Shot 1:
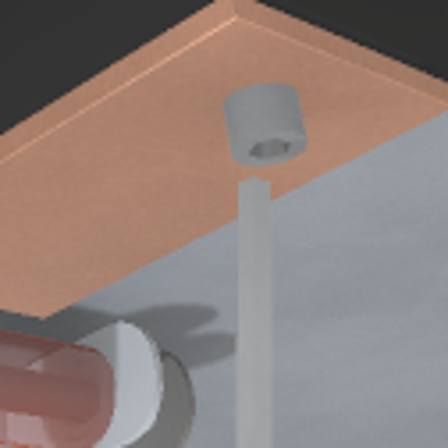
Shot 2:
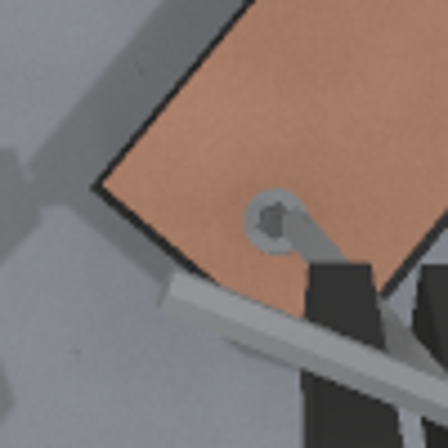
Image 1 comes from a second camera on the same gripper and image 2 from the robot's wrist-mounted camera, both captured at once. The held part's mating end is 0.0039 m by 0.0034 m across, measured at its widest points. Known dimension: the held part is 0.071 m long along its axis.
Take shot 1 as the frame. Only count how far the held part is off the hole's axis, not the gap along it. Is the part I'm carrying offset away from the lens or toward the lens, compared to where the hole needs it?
It's offset toward the lens.
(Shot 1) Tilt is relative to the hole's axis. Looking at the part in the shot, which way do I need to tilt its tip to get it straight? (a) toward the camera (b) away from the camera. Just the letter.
a
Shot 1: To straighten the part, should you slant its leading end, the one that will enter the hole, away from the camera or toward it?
toward
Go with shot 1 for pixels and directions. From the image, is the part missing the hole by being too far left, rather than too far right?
Yes
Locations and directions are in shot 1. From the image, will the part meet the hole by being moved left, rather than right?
No
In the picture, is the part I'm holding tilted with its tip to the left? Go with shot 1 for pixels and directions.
No
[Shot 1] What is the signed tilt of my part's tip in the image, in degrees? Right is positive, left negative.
7°
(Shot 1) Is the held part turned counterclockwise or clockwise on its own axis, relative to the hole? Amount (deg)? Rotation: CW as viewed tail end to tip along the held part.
Can't tell exactly from this view: probably between 9° clockwise and 25° counterclockwise. A closer look or another angle would help.
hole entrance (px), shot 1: (269,149)
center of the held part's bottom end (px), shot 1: (254,187)
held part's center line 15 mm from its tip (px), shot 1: (254,303)
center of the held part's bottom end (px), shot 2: (295,222)
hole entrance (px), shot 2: (275,221)
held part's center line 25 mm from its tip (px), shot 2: (333,270)
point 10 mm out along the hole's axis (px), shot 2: (272,216)
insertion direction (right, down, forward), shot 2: [0.12, 0.14, 0.98]
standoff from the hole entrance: 4.4 mm
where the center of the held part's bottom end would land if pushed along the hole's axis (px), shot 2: (295,224)
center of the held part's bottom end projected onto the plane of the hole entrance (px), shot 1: (247,149)
